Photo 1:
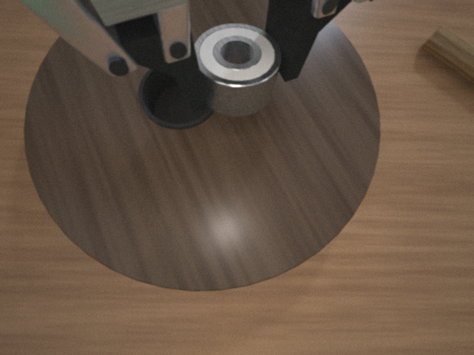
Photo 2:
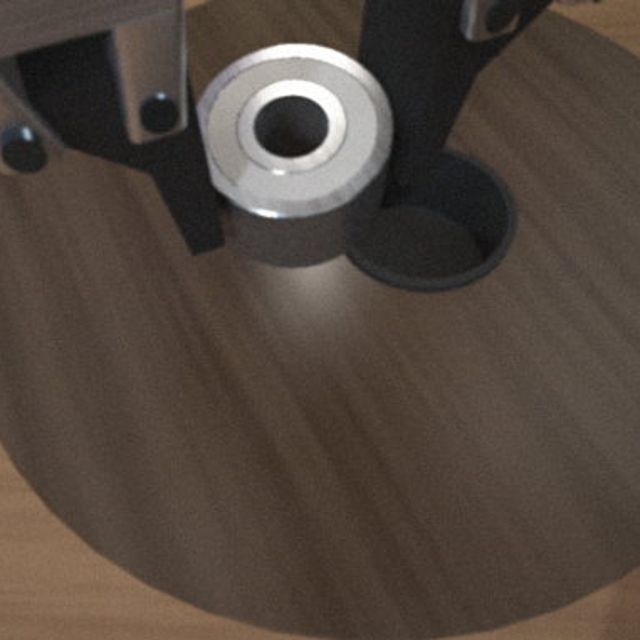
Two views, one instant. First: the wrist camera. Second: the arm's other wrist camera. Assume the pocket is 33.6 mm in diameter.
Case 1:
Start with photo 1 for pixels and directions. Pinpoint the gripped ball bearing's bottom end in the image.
x=235, y=85

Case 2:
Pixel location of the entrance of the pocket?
x=179, y=90

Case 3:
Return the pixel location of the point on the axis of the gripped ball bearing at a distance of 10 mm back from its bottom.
x=236, y=66

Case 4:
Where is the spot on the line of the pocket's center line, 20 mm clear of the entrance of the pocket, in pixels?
x=167, y=57

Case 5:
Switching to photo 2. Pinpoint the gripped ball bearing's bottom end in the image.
x=295, y=191

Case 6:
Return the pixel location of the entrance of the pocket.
x=423, y=210

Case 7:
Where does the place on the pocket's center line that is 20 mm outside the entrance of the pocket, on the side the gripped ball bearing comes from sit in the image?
x=447, y=120

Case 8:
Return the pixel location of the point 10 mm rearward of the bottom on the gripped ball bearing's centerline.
x=293, y=153

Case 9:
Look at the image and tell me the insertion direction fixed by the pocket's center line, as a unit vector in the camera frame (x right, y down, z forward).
[0.05, 0.37, 0.93]

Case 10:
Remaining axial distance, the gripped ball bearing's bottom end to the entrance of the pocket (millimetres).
5.7 mm

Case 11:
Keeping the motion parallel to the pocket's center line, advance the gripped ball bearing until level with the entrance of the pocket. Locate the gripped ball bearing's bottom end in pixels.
x=296, y=212

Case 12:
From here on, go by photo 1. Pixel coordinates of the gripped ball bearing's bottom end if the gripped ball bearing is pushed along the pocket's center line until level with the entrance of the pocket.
x=235, y=93

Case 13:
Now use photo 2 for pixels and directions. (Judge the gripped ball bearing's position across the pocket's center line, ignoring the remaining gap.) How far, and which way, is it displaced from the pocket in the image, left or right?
25.8 mm left

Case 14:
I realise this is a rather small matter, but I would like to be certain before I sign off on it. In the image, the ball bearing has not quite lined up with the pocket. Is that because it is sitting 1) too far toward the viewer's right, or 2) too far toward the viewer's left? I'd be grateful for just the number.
2

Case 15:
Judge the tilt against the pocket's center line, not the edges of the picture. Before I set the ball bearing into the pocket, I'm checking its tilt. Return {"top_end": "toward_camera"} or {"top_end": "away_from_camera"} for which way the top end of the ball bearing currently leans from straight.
{"top_end": "toward_camera"}

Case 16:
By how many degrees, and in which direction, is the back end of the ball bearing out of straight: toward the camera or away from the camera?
8°, toward the camera

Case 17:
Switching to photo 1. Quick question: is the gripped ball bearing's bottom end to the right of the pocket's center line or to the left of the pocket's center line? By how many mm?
25.5 mm right

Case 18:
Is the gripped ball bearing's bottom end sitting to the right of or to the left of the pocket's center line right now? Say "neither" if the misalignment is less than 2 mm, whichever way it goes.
Right
